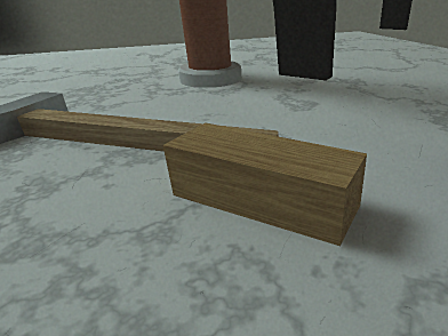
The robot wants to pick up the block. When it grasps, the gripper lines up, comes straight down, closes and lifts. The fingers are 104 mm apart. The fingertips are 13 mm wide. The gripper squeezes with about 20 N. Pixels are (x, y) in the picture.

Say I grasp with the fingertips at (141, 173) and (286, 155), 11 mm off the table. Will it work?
No
